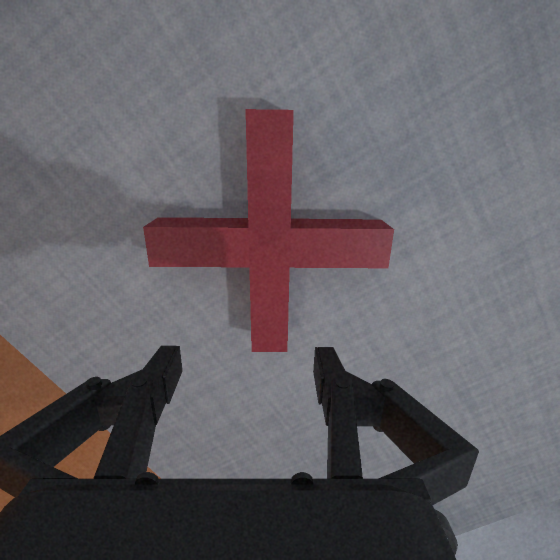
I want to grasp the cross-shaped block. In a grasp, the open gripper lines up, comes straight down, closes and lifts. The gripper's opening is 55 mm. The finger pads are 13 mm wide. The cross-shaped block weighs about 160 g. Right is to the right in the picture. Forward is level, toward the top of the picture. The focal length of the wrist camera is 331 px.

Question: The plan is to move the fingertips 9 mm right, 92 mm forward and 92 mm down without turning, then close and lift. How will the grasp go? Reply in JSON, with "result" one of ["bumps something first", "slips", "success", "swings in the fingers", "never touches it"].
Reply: {"result": "success"}

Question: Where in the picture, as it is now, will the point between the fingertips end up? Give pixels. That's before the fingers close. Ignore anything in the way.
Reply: (269, 125)
